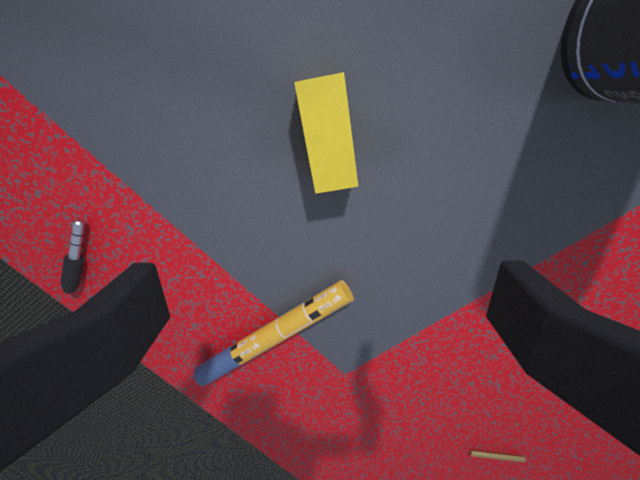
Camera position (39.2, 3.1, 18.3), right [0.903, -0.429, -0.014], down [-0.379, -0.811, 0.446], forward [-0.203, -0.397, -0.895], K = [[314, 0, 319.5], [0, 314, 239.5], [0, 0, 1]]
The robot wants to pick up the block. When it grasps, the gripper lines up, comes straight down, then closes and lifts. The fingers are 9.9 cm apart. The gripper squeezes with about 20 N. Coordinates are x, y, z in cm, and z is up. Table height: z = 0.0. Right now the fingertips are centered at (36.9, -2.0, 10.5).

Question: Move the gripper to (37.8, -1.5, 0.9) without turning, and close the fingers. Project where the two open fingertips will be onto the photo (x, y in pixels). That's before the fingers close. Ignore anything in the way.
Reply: (248, 178) and (425, 176)

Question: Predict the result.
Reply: It's held firmly, and lifts cleanly.

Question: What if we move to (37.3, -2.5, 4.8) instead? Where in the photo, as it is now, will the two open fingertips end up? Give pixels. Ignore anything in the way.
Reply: (232, 224) and (445, 223)

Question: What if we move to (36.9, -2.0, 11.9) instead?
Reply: (139, 323) and (518, 323)
